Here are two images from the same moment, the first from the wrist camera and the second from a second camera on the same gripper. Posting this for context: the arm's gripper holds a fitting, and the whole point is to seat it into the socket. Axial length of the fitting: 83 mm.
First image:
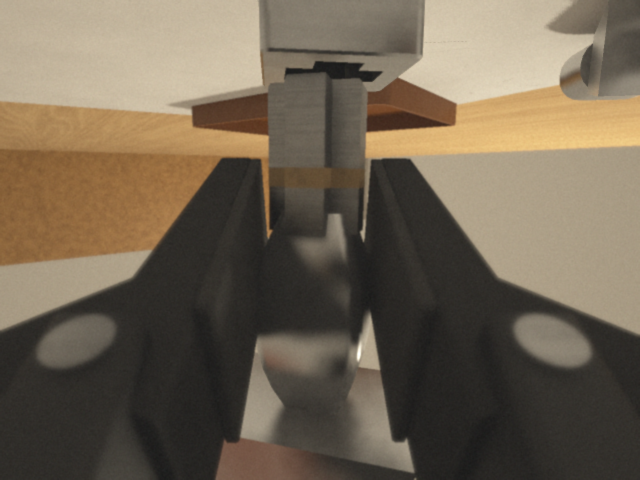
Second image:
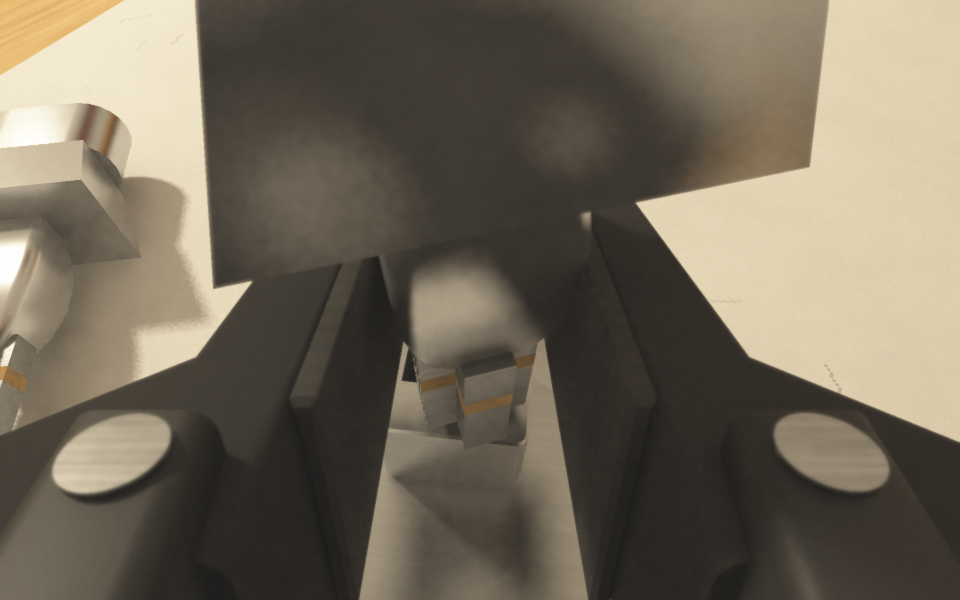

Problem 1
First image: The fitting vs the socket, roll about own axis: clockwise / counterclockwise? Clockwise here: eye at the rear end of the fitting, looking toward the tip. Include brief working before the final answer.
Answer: Across its tip, its midline runs from (277, 87) to (362, 82)
Matched to the socket, that would run from (274, 83) to (361, 86)
So it's rolled about 22° counterclockwise
So: counterclockwise
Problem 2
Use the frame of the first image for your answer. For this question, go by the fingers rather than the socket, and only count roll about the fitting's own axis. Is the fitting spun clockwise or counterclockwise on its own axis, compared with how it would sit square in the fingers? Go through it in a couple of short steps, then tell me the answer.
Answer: Across its tip, its midline runs from (277, 87) to (362, 82)
Square in the fingers, that would run from (274, 84) to (362, 85)
So it's rolled about 16° counterclockwise
So: counterclockwise
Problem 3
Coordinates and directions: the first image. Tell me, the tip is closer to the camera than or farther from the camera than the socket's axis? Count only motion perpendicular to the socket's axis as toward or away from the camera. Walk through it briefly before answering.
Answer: The first image: tip at (318, 85), socket at (332, 75)
The second image: tip at (471, 399), socket at (456, 364)
Let g be the gap along the axis, d the offset away from the first image's camera, and s the offset to the right in the first image
s ≈ -2.1 mm
In the first image it looks 1.3 mm out along the axis: 0.97 g + 0.23 d = 1.3
In the second image it looks -5.0 mm out along the axis: 0.47 g + 0.88 d + 0.04 s = -5.0
Solving: g = 3.1 mm, d = -7.2 mm
So: closer
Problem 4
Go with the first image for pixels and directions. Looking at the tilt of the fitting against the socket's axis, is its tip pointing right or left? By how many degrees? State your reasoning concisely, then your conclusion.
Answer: Tip at (318, 85)
50 mm back along its center line: (315, 392)
If it were straight, that would be at (318, 392)
The difference has a component of 3.0 px left
At about 5.83 px/mm, that's 3.0 / 5.83 = 0.5 mm
Its rear end leans asin(0.5 / 50) = 1° that way, so its tip points right
So: 1° right
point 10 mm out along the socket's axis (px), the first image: (331, 137)
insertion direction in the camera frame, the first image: [0.00, -0.99, -0.17]
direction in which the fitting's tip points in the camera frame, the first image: [0.01, -0.99, -0.17]
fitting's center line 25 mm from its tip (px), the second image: (473, 300)
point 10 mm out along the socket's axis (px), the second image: (455, 330)
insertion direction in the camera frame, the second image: [-0.01, 0.56, 0.83]
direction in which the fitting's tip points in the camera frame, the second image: [-0.02, 0.56, 0.83]
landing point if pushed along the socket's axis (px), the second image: (471, 408)
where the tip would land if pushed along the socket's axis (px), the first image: (318, 63)
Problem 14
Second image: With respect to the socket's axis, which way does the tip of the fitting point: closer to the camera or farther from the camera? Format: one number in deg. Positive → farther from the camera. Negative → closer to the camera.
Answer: 0
